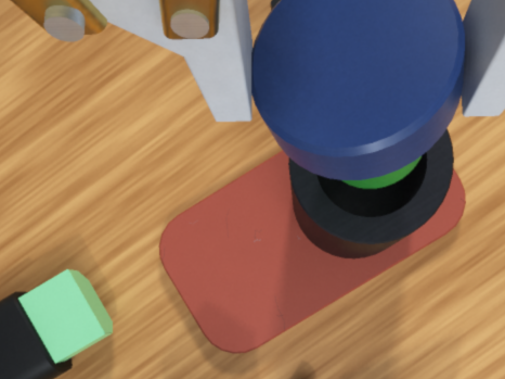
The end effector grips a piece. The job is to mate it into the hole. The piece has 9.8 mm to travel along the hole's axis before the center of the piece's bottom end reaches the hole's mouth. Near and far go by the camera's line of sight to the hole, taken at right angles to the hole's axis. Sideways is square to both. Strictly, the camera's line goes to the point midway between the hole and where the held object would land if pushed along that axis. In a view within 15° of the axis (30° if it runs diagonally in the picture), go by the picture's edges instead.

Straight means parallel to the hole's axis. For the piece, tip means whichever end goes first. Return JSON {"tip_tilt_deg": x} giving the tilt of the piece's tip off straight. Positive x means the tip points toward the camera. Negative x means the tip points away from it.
{"tip_tilt_deg": 5}

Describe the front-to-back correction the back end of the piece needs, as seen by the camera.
Leaning toward the camera

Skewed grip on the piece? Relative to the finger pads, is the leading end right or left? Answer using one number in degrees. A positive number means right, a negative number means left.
14

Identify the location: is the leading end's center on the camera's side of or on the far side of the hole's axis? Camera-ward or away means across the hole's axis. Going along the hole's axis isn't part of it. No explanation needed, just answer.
far side

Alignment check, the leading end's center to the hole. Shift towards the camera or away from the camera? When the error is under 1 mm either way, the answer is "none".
towards

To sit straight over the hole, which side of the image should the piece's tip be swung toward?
Left

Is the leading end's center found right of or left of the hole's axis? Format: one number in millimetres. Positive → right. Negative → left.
-1.4
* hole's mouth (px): (370, 161)
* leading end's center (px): (373, 139)
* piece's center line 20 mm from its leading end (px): (360, 87)
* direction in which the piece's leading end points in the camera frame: [0.27, 0.18, 0.95]
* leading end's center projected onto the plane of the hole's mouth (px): (368, 151)
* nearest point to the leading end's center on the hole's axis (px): (376, 150)
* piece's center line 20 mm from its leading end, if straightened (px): (387, 108)
